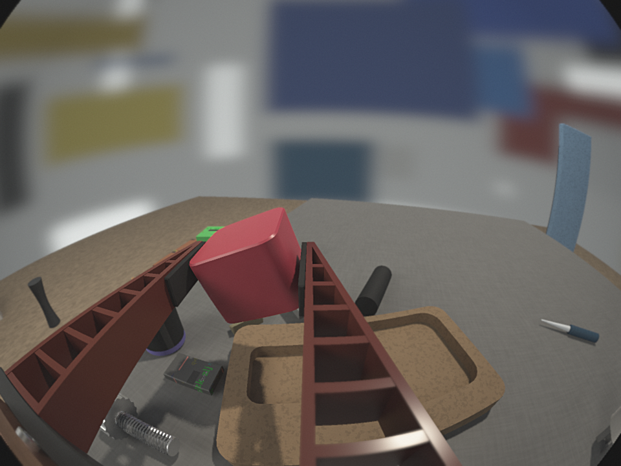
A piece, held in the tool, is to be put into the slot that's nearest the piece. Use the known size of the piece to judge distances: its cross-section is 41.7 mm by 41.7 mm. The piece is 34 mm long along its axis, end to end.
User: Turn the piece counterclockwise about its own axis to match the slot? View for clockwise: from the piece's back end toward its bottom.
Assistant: yes
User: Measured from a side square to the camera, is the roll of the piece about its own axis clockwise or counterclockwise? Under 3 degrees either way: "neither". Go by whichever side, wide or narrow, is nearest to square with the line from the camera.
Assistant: clockwise
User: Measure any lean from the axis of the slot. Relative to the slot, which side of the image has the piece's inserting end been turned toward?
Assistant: Right
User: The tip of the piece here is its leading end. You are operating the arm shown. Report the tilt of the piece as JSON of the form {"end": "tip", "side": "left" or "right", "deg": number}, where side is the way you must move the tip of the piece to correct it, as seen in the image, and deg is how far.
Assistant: {"end": "tip", "side": "left", "deg": 19.3}
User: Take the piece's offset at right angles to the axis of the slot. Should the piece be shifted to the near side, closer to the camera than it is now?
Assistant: Yes
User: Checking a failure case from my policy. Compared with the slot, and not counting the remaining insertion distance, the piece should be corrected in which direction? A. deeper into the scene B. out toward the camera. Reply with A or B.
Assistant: B
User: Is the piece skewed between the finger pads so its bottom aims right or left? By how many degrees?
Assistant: 19.0 degrees right
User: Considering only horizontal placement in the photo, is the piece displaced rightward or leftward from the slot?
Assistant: It's displaced leftward.
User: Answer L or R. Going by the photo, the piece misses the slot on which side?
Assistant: L
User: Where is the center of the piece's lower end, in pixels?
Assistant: (268, 290)
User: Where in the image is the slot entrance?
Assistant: (285, 371)
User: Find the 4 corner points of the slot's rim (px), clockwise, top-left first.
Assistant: (251, 346), (318, 343), (329, 399), (245, 403)
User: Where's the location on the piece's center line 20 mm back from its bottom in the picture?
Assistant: (251, 257)
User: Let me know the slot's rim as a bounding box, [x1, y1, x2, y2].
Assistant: [245, 343, 329, 403]
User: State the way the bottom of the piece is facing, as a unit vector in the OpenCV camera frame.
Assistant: [0.33, 0.87, 0.37]
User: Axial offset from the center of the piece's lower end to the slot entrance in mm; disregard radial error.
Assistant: 50 mm
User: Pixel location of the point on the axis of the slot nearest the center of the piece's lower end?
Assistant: (278, 307)
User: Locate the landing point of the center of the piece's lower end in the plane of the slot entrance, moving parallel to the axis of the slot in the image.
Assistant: (276, 354)
